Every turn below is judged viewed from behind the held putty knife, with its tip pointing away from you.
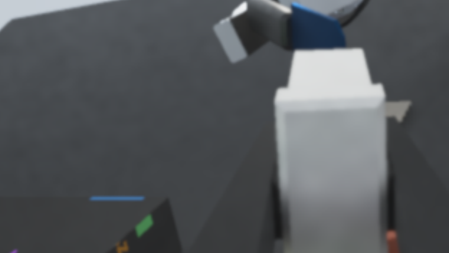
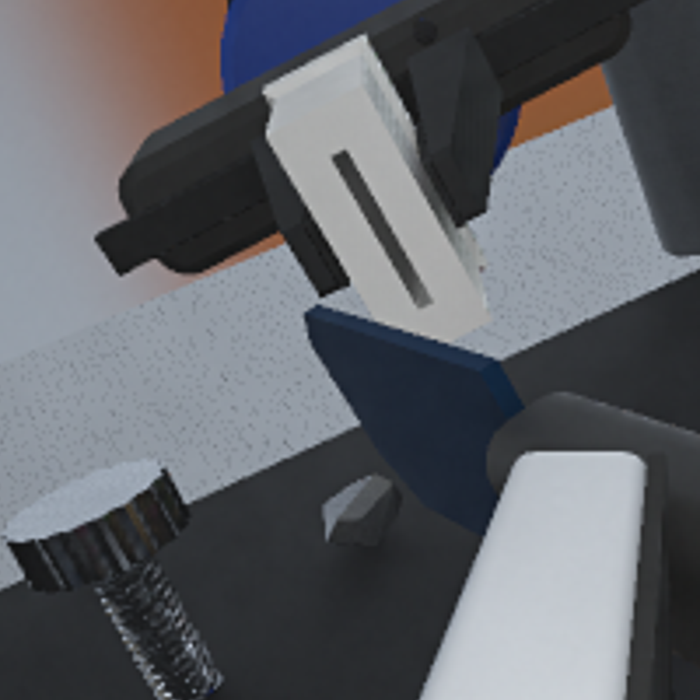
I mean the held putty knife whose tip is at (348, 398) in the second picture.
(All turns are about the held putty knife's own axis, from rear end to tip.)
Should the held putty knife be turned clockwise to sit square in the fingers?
Yes
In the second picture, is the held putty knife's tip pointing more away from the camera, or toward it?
Away
